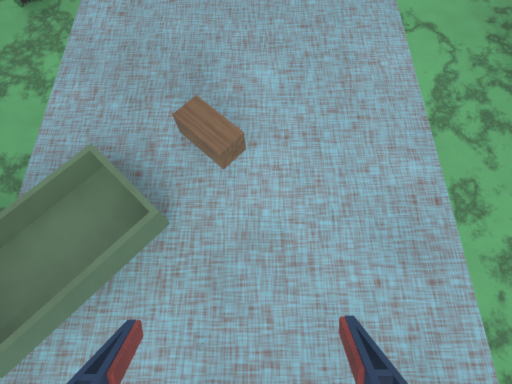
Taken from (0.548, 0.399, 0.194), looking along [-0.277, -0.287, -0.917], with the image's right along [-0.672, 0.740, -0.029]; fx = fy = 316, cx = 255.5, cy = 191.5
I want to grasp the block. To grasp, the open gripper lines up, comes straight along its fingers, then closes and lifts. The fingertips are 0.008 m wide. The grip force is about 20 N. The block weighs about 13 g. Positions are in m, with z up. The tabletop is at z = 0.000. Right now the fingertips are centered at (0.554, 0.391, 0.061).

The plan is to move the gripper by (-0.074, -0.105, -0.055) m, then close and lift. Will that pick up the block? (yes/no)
yes

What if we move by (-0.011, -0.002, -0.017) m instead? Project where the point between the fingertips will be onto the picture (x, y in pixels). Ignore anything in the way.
(255, 304)
